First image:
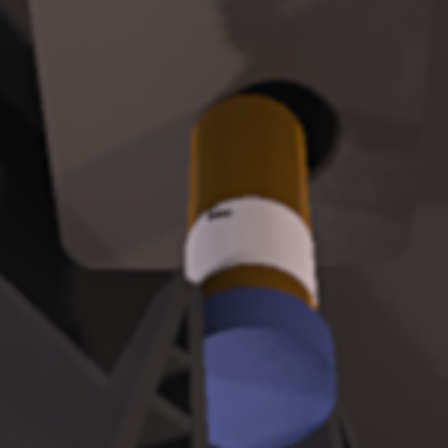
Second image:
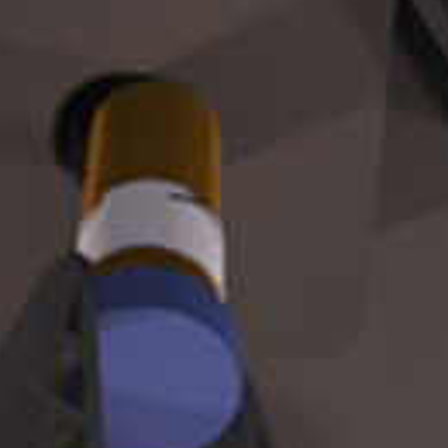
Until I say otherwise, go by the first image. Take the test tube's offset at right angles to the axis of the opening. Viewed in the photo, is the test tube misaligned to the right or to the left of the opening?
Left
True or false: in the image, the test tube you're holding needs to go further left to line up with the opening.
False
